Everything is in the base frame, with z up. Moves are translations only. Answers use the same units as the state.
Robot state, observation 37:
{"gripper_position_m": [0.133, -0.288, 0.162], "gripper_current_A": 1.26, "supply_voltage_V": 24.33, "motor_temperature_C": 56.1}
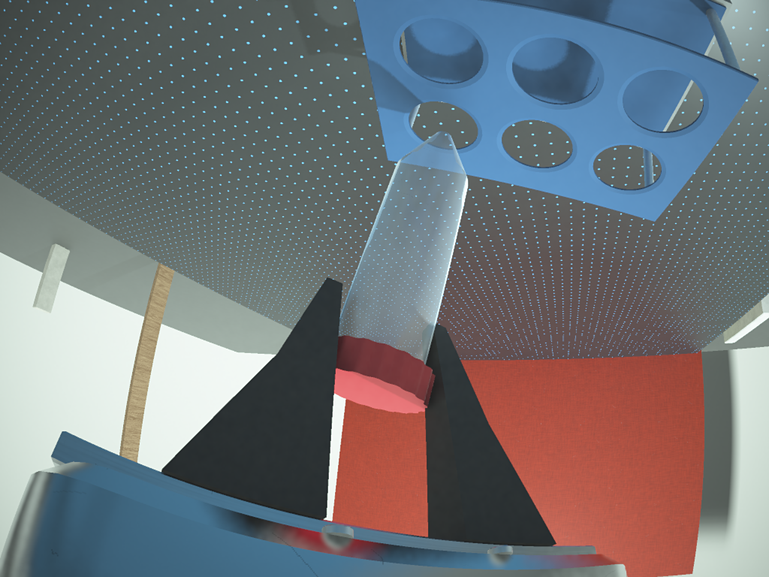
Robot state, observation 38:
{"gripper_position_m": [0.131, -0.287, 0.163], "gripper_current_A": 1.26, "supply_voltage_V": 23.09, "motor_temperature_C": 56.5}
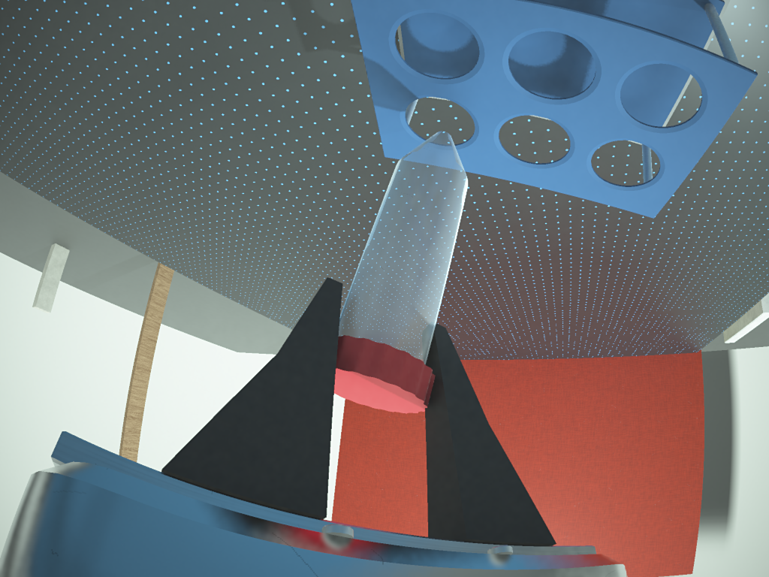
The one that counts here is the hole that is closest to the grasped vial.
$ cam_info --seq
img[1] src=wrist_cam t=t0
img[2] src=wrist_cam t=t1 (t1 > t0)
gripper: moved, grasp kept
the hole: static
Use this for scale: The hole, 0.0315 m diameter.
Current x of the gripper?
0.131 m
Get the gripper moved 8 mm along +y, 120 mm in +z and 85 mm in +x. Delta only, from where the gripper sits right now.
[0.085, 0.008, 0.120]
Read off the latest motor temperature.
56.5 C
